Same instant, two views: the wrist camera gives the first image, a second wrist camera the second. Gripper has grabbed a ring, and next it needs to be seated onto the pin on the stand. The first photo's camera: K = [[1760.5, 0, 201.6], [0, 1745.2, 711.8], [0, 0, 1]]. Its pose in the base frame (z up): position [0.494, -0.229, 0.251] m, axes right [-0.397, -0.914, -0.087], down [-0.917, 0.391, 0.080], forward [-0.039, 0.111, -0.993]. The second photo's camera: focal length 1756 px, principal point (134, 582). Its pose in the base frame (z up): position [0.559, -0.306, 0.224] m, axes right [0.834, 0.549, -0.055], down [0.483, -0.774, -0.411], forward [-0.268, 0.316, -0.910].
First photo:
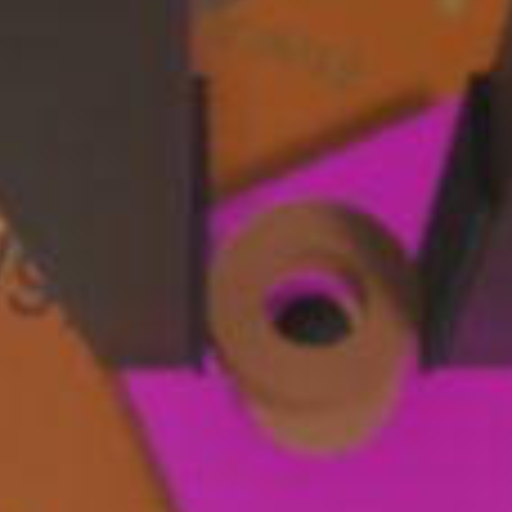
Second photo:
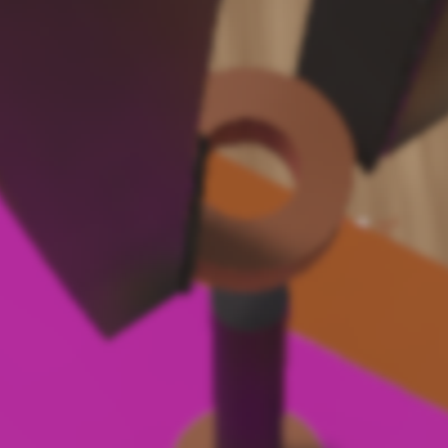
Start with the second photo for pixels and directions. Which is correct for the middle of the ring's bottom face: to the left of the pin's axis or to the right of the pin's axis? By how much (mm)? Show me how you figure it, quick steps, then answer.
Bottom at (242, 192), pin at (249, 295)
Gap along the axis ≈ 13.4 mm
Pushed straight on, it lands at (242, 288)
Its miss has a component of 7.0 px to the left
Scale that way ≈ 11.7 px/mm
Offset = 7.0 / 11.7 = 0.6 mm
Answer: Left, 0.6 mm
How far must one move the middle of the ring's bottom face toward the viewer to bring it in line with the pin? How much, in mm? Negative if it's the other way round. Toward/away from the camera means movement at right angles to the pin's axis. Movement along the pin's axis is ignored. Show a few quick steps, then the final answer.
Bottom at (242, 192), pin at (249, 295)
Gap along the axis ≈ 13.4 mm
Pushed straight on, it lands at (242, 288)
Its miss has a component of 7.0 px away from the viewer
Scale that way ≈ 9.86 px/mm
Offset = 7.0 / 9.86 = 0.7 mm
Answer: 0.7
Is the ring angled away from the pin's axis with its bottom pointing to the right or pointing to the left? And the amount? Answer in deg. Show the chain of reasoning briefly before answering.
Bottom at (242, 192)
10 mm back along its center line: (252, 140)
If it were straight, that would be at (243, 109)
The difference has a component of 9.1 px to the right
At about 13.66 px/mm, that's 9.1 / 13.66 = 0.7 mm
Its top leans asin(0.7 / 10) = 4° that way, so its bottom points to the left
Answer: Left, 4°
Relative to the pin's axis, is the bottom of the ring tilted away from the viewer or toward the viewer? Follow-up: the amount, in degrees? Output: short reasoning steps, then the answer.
If it were straight, the ring would be seen about 37° from end-on
It's seen about 22° from end-on
Its top leans 37 - 22 = 15° toward the viewer, so its bottom points away from the viewer
Answer: Away, 15°
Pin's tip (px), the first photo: (313, 333)
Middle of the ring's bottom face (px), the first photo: (310, 322)
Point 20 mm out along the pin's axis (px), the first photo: (306, 297)
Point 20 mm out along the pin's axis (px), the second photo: (250, 146)
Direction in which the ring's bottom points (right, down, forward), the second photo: [-0.01, 0.17, 0.99]
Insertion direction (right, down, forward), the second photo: [0.06, 0.41, 0.91]
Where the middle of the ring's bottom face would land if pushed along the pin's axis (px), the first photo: (314, 344)
